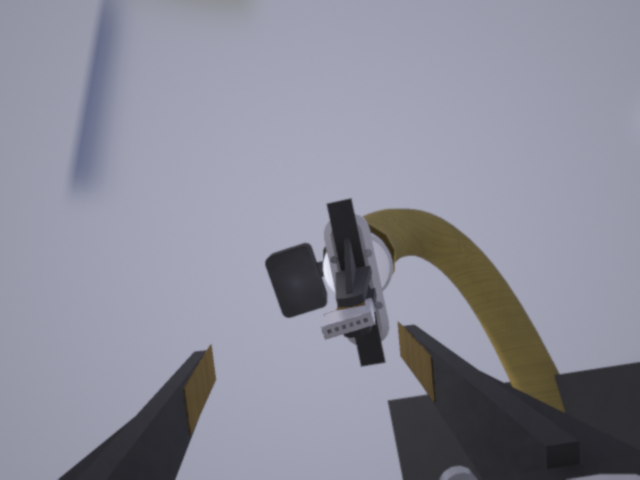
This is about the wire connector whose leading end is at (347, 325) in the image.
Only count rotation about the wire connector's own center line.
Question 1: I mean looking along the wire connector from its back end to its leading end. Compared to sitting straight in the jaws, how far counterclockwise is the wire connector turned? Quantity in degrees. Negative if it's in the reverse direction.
-7
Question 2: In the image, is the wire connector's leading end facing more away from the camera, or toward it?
toward
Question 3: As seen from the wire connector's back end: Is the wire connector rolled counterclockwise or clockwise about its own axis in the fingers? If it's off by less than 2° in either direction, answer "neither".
clockwise
